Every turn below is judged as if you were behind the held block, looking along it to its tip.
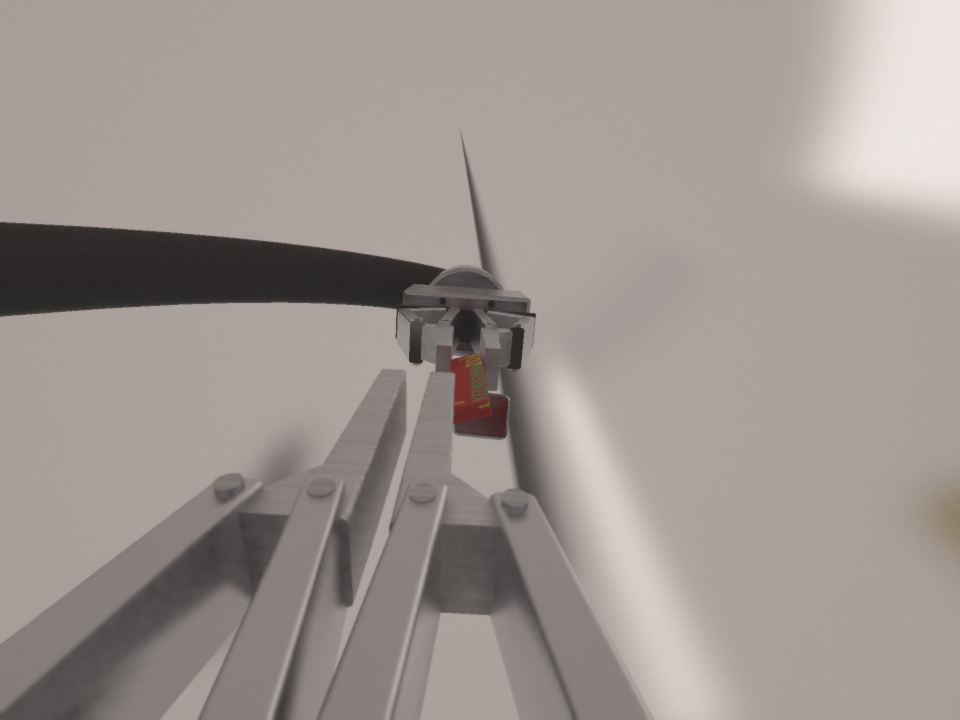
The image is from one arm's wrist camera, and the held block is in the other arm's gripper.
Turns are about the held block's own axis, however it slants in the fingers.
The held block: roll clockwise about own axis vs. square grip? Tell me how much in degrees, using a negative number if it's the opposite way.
17.2
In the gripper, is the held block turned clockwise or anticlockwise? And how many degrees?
17.2° clockwise
